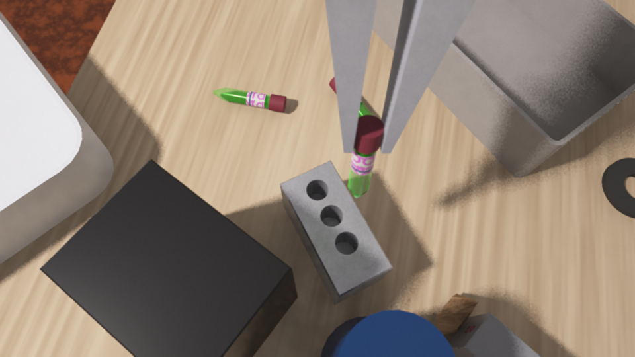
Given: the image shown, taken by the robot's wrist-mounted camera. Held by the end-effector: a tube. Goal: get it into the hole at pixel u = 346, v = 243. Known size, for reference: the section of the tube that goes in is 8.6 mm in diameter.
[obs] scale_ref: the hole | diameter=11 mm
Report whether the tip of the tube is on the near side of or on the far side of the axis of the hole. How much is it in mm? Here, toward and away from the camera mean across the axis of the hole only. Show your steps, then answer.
Lower end at (356, 195), hole at (346, 243)
Gap along the axis ≈ 24.5 mm
Pushed straight in, it lands at (351, 213)
Its miss has a component of 29.9 px to the far side
Scale that way ≈ 2.03 px/mm
Offset = 29.9 / 2.03 = 14.7 mm
Answer: 14.7 mm to the far side
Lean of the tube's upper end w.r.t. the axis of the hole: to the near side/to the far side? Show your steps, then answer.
If it were straight, the tube would be seen about 21° from end-on
It's seen about 32° from end-on
Its upper end leans 32 - 21 = 11° to the far side, so its lower end points to the near side
Answer: Far side
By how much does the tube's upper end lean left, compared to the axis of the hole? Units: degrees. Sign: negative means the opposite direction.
4
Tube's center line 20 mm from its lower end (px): (361, 169)
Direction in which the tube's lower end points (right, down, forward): [-0.02, 0.55, 0.83]
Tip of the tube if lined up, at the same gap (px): (351, 228)
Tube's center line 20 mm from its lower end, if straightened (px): (362, 178)
